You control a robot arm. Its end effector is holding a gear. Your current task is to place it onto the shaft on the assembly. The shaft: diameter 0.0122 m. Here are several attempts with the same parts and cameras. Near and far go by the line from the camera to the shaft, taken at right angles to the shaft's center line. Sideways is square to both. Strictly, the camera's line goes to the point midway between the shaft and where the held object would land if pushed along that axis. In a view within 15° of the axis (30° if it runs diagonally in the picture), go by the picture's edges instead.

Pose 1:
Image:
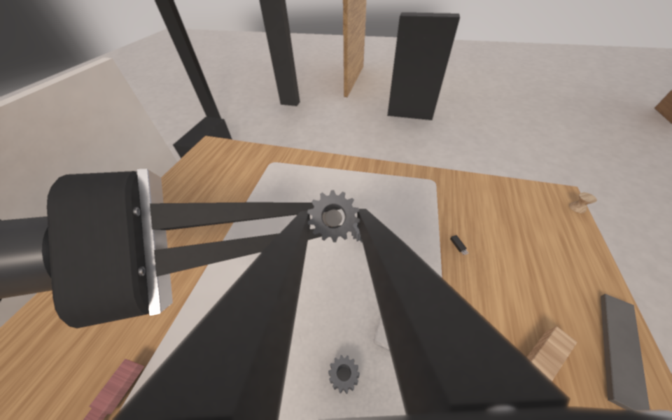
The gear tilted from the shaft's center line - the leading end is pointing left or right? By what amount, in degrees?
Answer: right, 9.1 deg
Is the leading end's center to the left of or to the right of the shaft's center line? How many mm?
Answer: left, 4.3 mm

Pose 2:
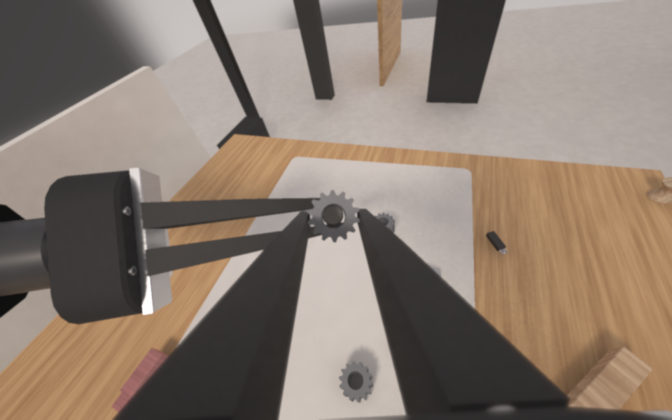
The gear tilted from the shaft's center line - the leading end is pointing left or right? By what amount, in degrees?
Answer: right, 0.2 deg
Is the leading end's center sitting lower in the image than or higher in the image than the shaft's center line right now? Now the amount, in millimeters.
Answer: lower, 1.5 mm
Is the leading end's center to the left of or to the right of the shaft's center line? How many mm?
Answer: right, 0.5 mm

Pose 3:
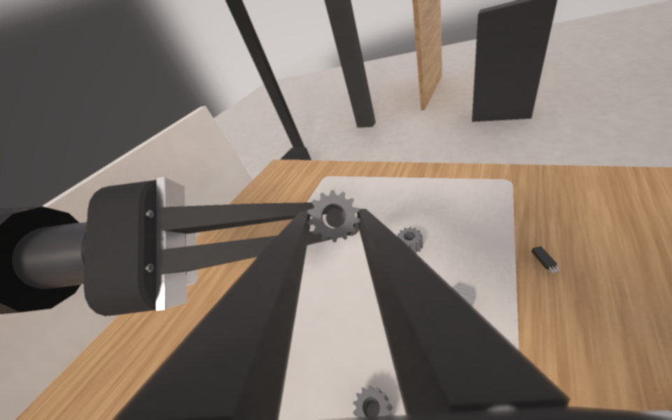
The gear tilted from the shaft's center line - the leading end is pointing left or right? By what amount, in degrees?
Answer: left, 9.9 deg
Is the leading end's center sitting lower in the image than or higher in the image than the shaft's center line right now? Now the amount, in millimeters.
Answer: 0.0 mm
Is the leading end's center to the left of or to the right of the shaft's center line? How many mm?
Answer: left, 0.2 mm

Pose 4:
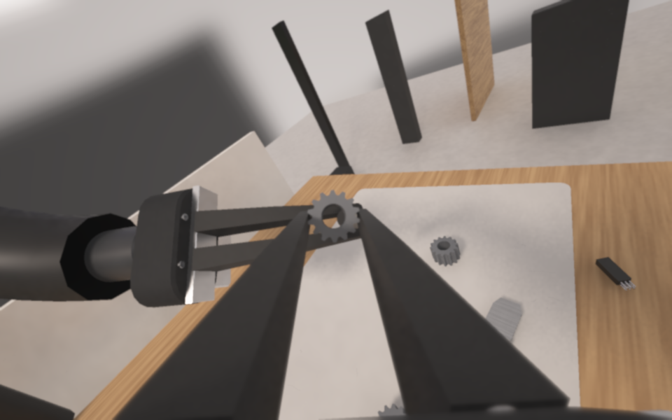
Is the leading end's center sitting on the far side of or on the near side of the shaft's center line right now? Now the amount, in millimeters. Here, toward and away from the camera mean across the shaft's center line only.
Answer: far side, 5.0 mm
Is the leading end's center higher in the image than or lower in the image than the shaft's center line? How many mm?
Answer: lower, 2.9 mm

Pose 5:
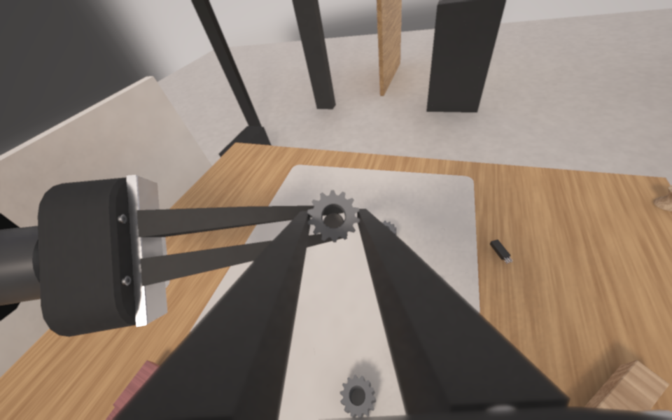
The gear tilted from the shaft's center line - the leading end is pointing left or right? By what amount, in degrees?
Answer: 0.0 deg
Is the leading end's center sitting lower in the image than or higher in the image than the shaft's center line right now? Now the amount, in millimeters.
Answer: higher, 3.4 mm
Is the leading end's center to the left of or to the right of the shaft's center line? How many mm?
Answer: right, 0.1 mm

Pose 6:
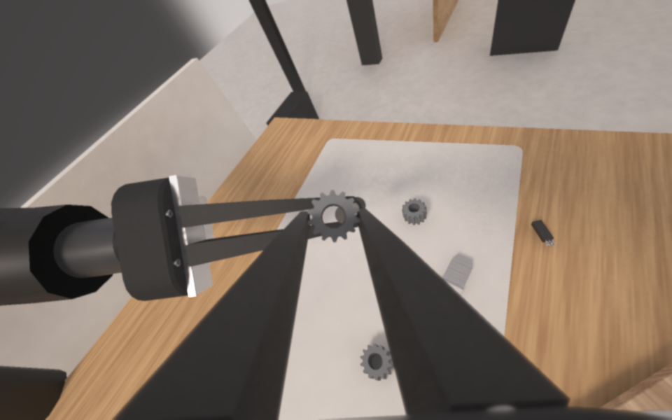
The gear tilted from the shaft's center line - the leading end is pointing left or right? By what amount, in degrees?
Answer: left, 10.8 deg
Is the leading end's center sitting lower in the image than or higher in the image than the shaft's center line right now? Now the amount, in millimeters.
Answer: lower, 0.2 mm
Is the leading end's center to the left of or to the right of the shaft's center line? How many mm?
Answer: left, 4.1 mm

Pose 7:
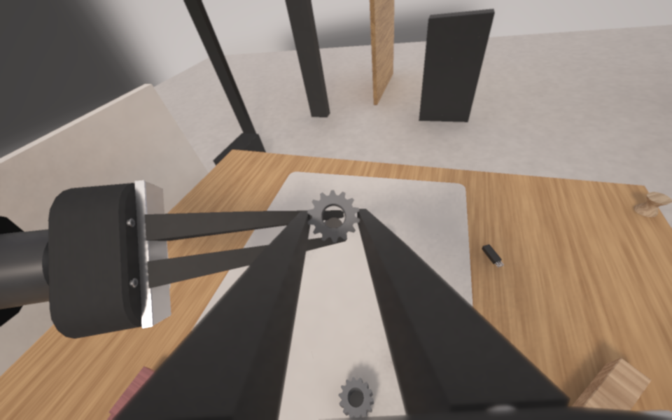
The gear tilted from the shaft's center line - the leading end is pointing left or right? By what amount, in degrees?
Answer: right, 1.4 deg
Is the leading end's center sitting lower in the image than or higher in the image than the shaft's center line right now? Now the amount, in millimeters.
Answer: higher, 5.7 mm
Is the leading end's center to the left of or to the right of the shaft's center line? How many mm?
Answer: left, 0.6 mm
